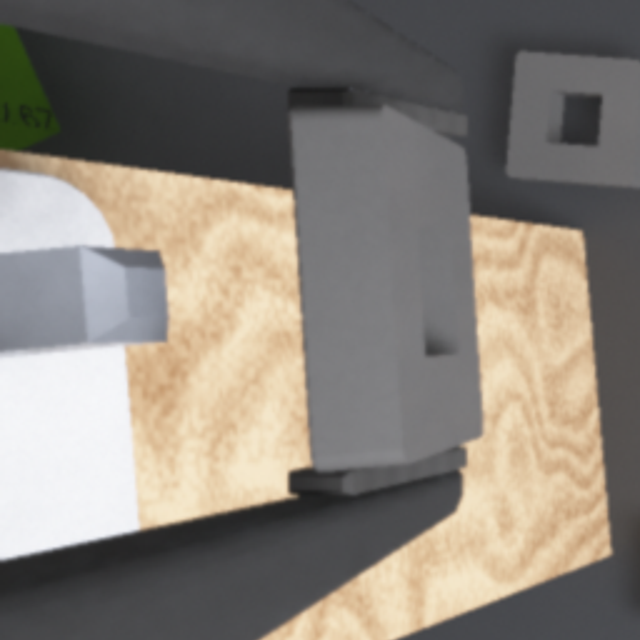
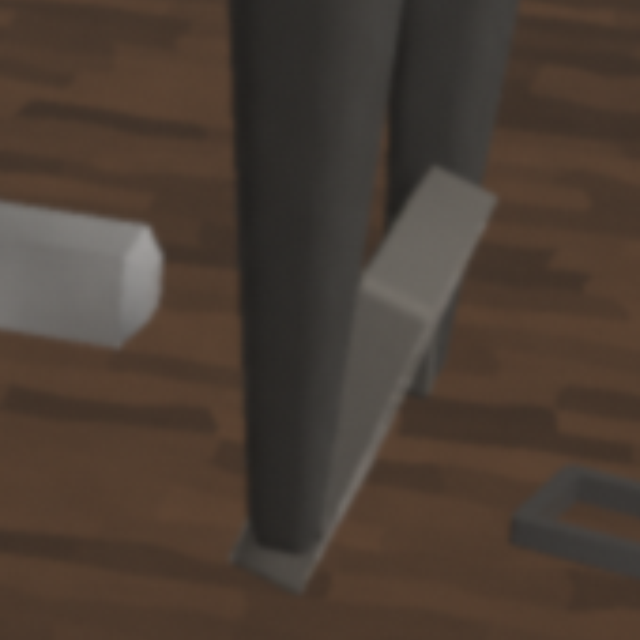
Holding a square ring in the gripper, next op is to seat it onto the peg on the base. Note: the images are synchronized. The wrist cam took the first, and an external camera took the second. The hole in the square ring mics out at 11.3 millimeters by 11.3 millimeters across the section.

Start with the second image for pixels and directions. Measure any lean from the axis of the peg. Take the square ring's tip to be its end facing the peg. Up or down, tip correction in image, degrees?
Down 17°

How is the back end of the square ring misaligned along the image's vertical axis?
Tilted down

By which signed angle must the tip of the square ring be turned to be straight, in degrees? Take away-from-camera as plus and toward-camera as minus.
+6°

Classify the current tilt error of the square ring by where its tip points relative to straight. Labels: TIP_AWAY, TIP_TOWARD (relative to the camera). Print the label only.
TIP_TOWARD

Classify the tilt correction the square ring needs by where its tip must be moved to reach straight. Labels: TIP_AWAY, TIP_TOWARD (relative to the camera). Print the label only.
TIP_AWAY

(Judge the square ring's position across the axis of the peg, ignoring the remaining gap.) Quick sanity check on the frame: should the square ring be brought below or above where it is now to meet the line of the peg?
Above

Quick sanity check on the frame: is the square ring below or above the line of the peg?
Below
